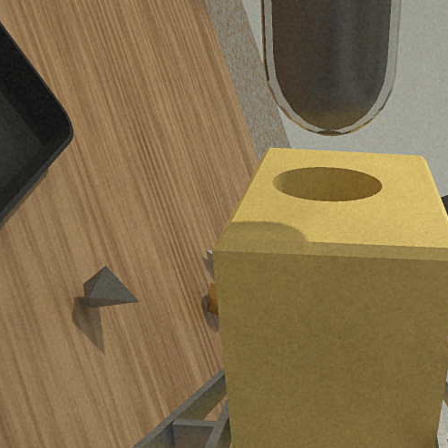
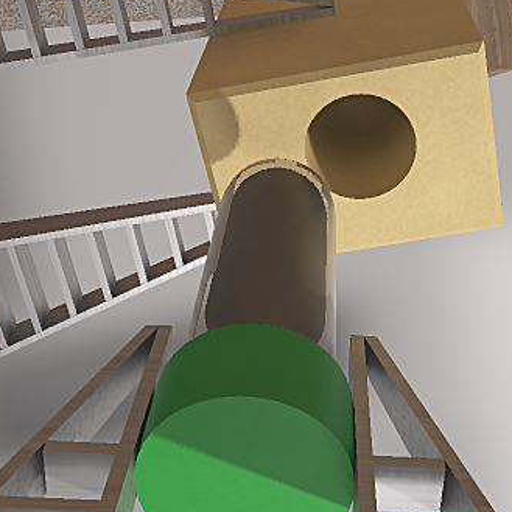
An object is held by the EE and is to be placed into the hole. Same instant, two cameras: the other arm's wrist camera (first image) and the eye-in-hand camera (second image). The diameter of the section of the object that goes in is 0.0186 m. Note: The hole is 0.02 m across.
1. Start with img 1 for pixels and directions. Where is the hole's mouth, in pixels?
[327, 182]
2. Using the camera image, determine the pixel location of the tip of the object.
[329, 133]
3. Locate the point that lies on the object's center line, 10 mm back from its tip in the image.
[330, 59]
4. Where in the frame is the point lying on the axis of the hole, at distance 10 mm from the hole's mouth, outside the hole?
[328, 125]
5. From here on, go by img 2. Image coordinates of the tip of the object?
[280, 192]
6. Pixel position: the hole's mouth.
[360, 147]
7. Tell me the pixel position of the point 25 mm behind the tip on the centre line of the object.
[271, 264]
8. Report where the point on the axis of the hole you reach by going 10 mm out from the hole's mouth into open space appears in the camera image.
[362, 170]
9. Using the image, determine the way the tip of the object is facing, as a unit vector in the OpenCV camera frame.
[0.00, -0.48, 0.88]
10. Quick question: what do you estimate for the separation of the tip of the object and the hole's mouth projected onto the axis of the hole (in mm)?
12.0
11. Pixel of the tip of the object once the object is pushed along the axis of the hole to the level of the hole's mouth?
[283, 164]
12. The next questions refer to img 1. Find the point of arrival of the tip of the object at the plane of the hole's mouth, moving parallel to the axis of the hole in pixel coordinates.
[328, 210]
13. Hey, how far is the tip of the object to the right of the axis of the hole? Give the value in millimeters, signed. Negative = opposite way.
0.2
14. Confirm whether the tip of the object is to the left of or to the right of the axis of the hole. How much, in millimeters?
0.2 mm right
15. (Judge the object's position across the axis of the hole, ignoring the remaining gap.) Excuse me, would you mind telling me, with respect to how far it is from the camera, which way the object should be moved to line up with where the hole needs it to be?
Farther from the camera
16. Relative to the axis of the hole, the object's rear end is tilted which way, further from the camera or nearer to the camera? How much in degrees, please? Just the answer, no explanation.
0 deg
